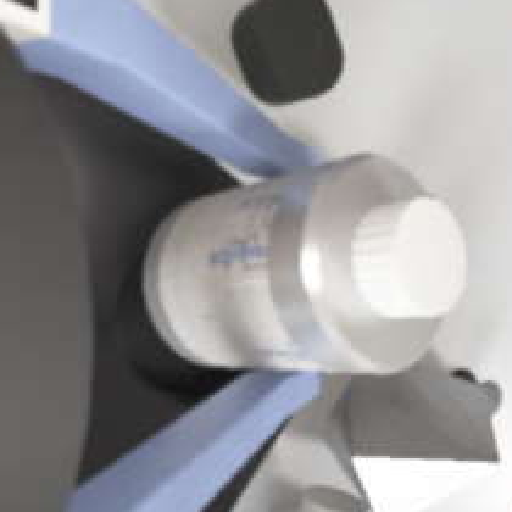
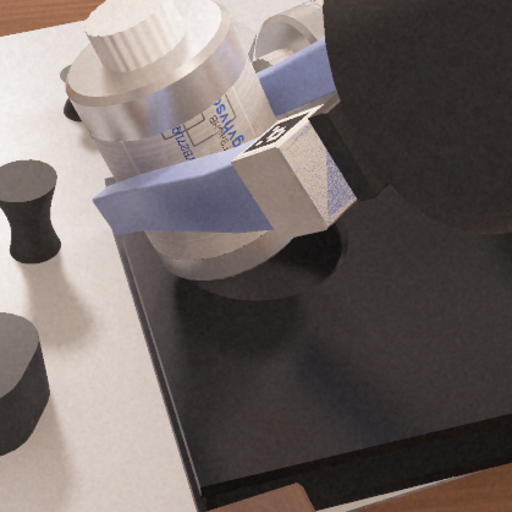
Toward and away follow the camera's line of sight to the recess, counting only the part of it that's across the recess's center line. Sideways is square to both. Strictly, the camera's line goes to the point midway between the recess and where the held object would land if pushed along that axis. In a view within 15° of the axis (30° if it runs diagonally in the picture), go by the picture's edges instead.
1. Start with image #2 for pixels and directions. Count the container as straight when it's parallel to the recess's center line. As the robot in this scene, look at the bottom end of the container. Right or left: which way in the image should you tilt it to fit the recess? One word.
left

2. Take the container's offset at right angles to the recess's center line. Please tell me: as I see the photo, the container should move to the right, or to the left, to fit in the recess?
To the right

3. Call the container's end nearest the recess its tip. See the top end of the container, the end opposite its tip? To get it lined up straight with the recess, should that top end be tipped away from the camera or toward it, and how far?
Toward the camera, 3 degrees.

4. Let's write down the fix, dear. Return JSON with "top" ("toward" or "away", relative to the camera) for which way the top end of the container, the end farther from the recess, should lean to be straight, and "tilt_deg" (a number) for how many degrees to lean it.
{"top": "toward", "tilt_deg": 3}

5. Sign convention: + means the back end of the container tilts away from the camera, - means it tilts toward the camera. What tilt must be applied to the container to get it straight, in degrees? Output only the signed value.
-3

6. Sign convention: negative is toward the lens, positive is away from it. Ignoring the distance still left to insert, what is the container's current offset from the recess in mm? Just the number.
-12.7
